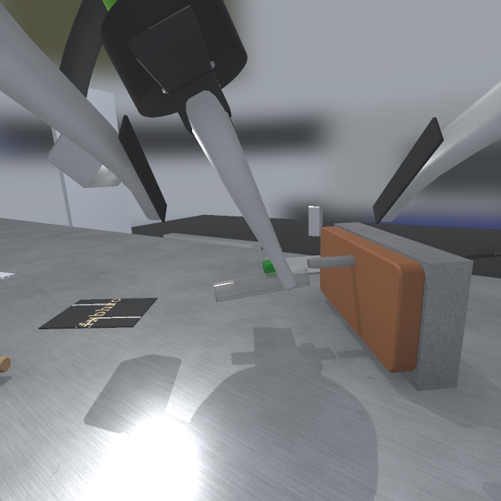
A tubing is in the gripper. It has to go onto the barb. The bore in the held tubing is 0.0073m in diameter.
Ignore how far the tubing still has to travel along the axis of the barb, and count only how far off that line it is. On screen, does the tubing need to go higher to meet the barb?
Yes
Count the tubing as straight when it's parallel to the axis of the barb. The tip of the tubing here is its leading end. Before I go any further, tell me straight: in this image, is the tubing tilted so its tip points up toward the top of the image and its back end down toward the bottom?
Yes
